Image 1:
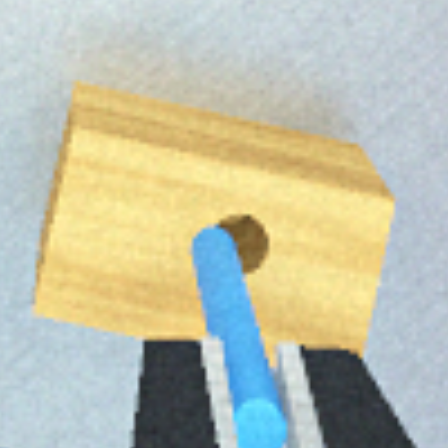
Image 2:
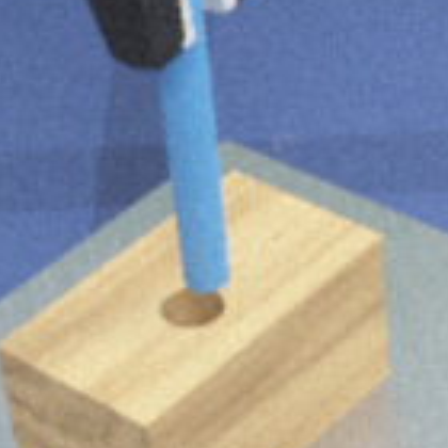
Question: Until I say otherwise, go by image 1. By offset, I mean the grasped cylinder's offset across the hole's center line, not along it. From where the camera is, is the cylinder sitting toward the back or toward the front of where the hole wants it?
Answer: front

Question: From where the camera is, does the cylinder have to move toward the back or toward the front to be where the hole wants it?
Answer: back

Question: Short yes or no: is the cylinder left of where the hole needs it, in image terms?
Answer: Yes

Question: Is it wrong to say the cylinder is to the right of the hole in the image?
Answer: Yes
